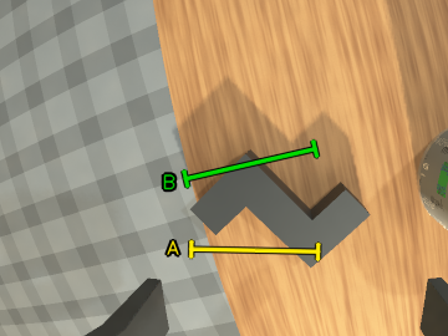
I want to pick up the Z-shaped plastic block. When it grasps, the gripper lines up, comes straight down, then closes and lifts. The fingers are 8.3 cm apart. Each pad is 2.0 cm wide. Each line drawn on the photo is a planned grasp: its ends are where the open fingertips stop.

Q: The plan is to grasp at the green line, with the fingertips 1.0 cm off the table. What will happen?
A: It slips out as the fingers close.
